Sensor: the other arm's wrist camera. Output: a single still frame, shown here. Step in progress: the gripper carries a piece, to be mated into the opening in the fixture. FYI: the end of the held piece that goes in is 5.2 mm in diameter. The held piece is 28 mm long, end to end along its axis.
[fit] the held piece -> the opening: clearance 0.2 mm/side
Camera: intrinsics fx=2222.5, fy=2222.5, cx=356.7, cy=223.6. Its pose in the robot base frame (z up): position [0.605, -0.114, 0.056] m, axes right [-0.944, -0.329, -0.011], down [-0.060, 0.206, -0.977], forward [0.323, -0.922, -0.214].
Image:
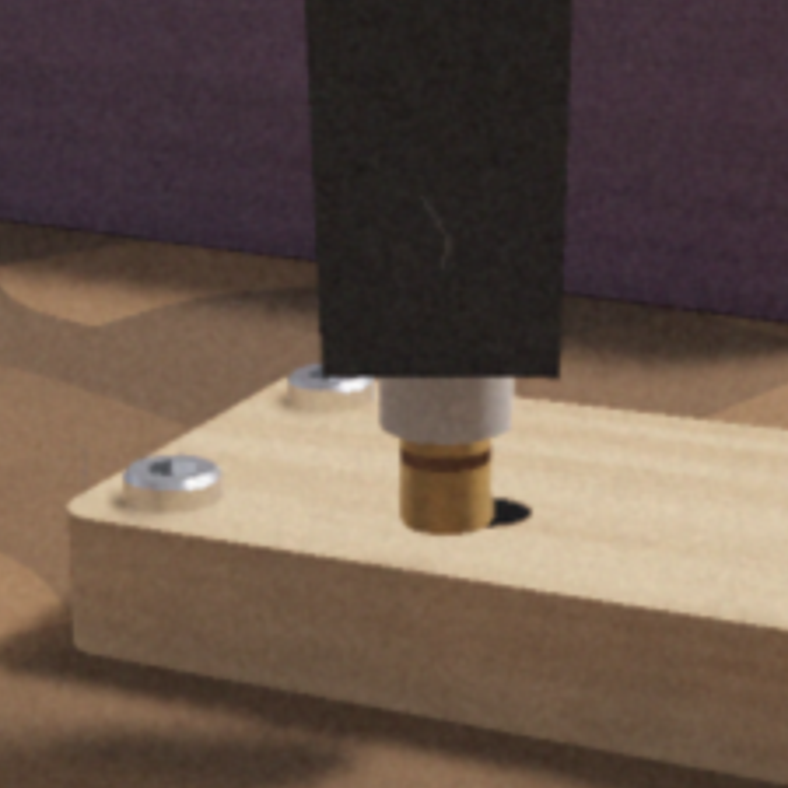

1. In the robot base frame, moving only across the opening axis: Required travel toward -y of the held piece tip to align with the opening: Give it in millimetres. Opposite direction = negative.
11.9

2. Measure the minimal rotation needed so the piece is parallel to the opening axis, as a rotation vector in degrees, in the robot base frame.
[0, 0, 0]

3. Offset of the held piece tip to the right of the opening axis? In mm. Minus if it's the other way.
-2.4

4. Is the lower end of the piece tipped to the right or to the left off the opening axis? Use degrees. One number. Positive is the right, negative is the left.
0.0

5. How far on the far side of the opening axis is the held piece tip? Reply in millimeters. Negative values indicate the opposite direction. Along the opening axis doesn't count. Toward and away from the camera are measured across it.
-11.7

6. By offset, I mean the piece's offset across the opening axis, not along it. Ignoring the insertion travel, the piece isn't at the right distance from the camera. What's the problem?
It's too close to the camera.

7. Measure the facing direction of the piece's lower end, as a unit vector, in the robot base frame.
[0.00, 0.00, -1.00]
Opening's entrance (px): (485, 511)
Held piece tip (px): (445, 520)
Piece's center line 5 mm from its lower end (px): (445, 435)
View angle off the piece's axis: 70.0 deg
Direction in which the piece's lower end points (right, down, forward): [0.01, 0.98, 0.21]
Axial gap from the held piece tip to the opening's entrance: 3.7 mm
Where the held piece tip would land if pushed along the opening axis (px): (445, 582)
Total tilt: 0.0 deg
